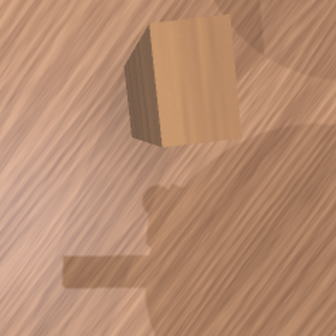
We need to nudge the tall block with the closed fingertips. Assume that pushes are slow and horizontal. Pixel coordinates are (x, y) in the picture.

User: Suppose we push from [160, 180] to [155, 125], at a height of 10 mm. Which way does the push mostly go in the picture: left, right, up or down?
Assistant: up

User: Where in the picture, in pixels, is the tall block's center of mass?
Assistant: [167, 92]

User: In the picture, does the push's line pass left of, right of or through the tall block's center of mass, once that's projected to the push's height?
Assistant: Through it

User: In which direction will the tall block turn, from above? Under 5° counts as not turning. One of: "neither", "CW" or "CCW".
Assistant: neither
